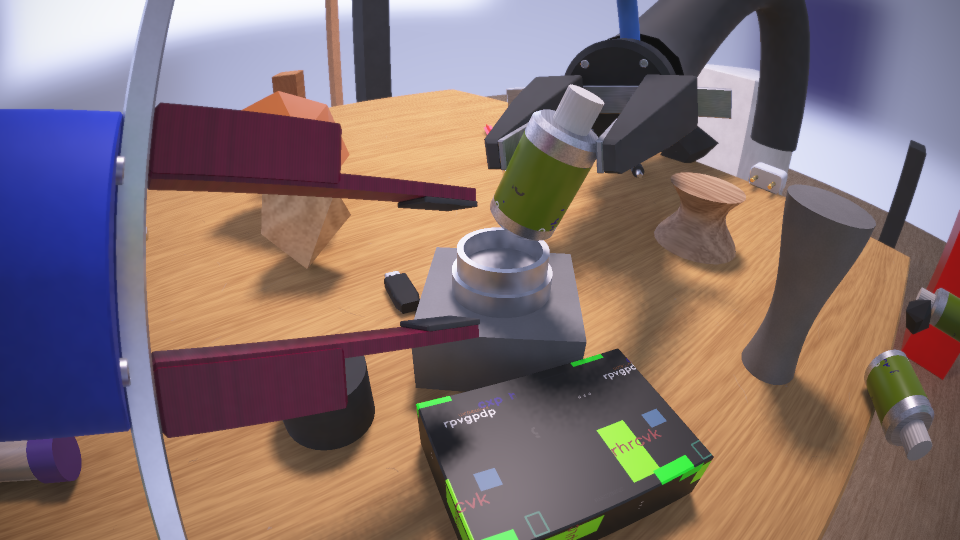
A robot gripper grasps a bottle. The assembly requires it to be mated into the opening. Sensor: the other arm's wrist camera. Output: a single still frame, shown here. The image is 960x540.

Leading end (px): [519, 221]
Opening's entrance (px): [503, 248]
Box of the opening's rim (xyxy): [463, 230, 542, 268]
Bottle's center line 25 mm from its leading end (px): [549, 165]
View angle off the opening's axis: 61°
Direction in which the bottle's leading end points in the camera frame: [-0.36, 0.71, 0.60]
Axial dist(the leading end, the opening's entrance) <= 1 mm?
No
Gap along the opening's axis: 12.3 mm
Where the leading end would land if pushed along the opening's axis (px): [517, 251]
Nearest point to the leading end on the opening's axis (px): [504, 218]
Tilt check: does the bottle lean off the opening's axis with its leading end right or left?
Left
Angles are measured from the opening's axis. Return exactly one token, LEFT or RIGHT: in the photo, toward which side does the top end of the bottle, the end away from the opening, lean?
RIGHT
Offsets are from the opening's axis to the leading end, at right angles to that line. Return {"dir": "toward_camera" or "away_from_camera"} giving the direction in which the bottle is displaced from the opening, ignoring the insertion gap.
{"dir": "toward_camera"}
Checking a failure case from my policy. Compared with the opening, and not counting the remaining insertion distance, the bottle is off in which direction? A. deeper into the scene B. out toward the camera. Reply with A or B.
B
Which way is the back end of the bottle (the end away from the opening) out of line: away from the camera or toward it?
Toward it
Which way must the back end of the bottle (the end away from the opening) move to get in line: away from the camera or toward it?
Away from the camera
